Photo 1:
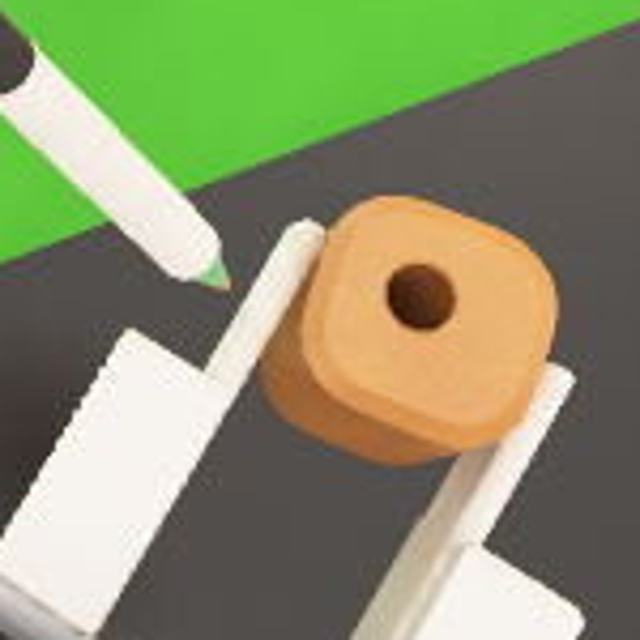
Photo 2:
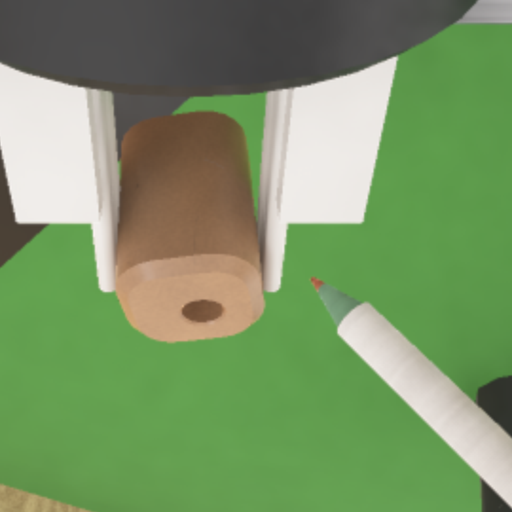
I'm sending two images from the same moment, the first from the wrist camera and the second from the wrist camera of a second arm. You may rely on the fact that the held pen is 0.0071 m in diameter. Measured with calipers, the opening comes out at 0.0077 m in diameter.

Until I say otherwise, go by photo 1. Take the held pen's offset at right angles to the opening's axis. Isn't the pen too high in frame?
Yes
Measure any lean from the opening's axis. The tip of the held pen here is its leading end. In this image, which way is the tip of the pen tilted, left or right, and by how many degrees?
Right, 28.6 degrees
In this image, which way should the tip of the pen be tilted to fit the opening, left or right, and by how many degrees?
Left, 28.6 degrees
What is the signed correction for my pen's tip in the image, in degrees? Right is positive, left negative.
-28.6°
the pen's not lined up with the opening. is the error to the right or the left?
to the left
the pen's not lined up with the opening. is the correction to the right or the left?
to the right
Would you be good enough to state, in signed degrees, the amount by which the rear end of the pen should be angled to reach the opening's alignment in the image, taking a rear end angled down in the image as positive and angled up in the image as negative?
+17.7°
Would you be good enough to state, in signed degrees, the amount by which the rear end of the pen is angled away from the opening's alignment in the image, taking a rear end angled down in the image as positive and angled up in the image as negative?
-17.7°
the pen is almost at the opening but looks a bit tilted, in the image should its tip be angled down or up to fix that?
its tip should be angled up.
